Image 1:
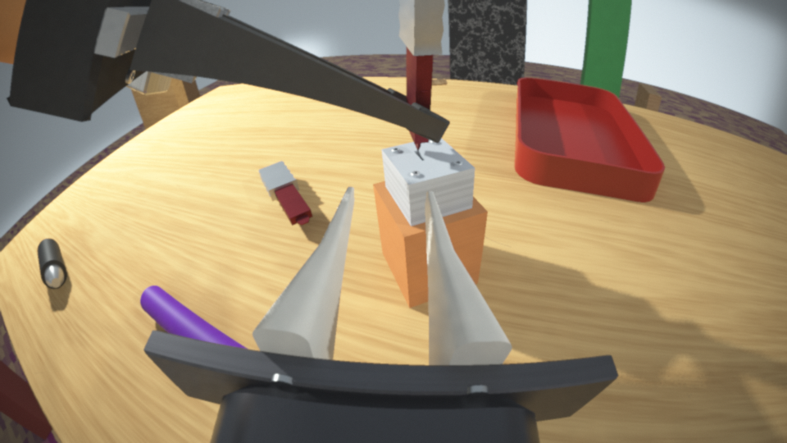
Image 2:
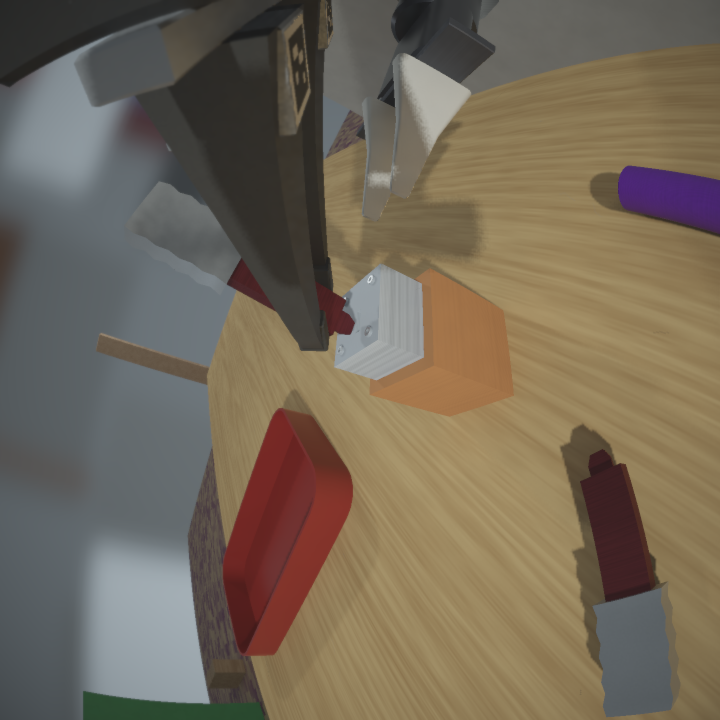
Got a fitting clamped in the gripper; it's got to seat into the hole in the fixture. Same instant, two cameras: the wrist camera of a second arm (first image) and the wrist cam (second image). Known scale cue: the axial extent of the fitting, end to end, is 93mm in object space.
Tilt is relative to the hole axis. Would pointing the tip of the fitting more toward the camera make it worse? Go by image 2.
Yes
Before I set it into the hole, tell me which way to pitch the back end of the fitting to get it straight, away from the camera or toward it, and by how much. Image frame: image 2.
Toward the camera by 6°
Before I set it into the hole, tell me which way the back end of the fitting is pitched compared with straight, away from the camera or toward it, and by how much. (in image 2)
Away from the camera by 6°
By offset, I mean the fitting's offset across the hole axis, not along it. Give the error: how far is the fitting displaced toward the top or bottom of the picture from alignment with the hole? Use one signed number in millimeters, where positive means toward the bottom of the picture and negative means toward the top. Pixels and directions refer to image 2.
+4 mm
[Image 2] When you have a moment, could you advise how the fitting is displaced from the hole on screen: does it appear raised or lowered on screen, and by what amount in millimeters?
Lowered, 4 mm
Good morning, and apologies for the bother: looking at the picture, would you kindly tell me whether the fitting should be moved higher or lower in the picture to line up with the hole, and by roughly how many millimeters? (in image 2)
Higher, by 4 mm
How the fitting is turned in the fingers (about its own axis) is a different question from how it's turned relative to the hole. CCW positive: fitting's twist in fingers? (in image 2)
-12°
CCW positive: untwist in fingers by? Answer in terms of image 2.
+12°
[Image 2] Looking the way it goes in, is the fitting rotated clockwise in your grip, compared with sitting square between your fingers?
Yes
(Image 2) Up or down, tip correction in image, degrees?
Up 9°
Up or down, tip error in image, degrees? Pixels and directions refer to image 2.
Down 9°
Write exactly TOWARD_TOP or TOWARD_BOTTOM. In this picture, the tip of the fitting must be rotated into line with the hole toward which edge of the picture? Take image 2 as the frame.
TOWARD_TOP
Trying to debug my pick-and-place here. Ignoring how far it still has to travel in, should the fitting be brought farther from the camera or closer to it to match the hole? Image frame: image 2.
Farther
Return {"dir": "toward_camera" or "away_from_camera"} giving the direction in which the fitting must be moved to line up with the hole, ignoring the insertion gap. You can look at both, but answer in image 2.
{"dir": "away_from_camera"}
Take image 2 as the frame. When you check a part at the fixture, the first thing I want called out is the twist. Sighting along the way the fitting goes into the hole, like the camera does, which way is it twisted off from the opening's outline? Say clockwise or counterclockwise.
clockwise
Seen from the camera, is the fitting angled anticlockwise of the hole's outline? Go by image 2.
No
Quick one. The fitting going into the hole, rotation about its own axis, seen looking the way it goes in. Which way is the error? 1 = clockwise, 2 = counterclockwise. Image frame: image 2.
1
